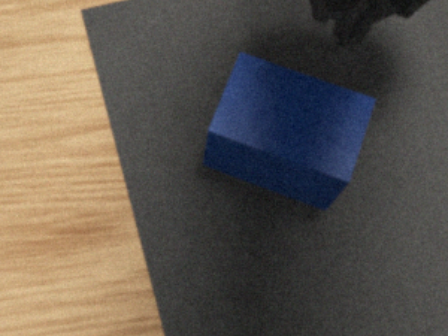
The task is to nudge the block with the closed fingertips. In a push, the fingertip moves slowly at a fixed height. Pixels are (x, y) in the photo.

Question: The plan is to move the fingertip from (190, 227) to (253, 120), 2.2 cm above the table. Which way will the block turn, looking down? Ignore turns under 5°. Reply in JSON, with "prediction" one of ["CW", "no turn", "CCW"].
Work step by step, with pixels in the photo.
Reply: In the photo, it goes mostly up.
The center of mass is at (284, 133).
The push's line passes left of the center of mass.
Pushing up, left of the center of mass, turns it clockwise.
Answer: {"prediction": "CW"}
